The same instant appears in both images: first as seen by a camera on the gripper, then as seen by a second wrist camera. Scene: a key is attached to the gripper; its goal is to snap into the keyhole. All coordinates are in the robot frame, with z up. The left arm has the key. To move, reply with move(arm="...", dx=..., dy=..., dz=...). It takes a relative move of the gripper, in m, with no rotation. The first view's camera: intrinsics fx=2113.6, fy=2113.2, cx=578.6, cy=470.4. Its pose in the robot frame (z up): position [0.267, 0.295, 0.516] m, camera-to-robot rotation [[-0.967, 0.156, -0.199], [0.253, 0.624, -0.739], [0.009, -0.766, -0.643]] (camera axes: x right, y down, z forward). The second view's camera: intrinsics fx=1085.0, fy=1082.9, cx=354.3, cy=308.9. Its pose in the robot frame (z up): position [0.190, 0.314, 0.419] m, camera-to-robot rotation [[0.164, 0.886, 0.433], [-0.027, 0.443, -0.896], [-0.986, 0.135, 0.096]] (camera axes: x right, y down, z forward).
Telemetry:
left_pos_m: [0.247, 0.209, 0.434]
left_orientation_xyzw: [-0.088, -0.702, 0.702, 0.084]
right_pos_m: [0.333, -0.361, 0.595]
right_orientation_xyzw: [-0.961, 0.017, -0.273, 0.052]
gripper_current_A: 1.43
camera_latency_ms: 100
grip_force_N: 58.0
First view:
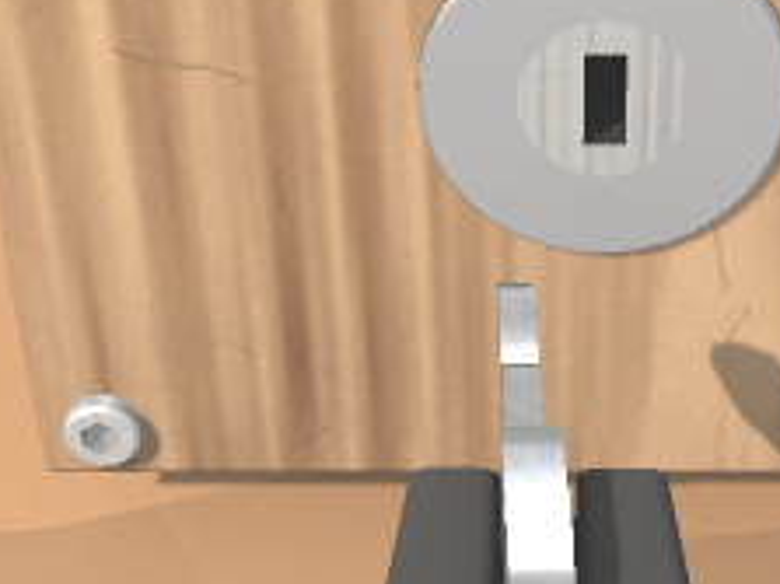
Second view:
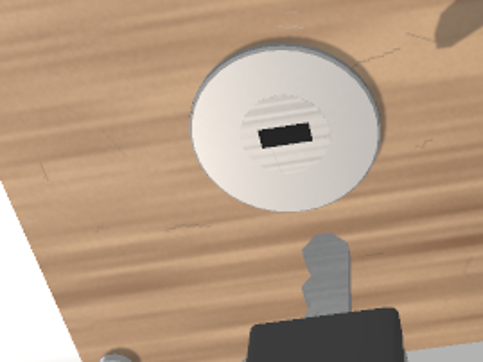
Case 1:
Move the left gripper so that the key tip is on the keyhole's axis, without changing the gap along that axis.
move(arm="left", dx=-0.006, dy=0.002, dz=0.005)
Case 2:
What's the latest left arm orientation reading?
[-0.088, -0.702, 0.702, 0.084]
